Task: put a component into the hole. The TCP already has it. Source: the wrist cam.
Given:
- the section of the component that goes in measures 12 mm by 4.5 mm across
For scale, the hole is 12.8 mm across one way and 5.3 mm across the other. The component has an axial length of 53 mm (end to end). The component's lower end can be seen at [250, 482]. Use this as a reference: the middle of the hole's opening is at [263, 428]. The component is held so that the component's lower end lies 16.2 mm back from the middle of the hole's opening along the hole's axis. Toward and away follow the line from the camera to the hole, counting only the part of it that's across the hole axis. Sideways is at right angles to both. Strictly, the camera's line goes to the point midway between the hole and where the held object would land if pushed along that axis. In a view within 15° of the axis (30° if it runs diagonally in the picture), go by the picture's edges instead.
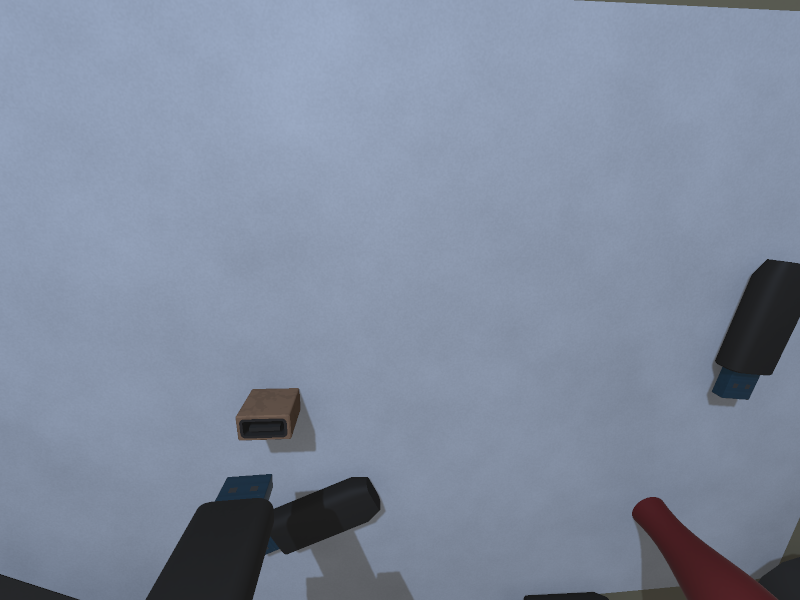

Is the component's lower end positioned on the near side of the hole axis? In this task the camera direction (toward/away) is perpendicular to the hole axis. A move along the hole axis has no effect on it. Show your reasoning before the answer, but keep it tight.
Tip at [250, 482], hole at [263, 428]
Gap along the axis ≈ 16.2 mm
Pushed straight in, it lands at [266, 442]
Its miss has a component of 12.2 px to the far side
Scale that way ≈ 2.66 px/mm
Offset = 12.2 / 2.66 = 4.6 mm
So: no
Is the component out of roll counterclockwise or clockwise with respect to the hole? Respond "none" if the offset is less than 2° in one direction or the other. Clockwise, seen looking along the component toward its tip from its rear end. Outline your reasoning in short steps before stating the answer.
Across its tip, its midline runs from [227, 483] to [272, 480]
Matched to the hole, that would run from [227, 483] to [272, 480]
So it's rolled about 0°
So: none
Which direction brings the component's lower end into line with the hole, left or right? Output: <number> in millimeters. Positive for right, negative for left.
-2.7
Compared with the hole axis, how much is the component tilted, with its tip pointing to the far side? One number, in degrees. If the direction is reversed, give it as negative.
7
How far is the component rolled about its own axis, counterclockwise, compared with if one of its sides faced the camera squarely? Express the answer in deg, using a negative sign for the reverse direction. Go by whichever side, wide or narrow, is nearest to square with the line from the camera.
23
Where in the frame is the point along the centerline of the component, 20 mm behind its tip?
[224, 543]
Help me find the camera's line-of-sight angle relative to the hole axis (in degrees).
40
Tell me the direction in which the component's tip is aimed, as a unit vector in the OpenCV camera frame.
[-0.13, -0.18, 0.98]
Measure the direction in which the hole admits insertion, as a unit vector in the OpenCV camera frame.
[-0.08, -0.30, 0.95]
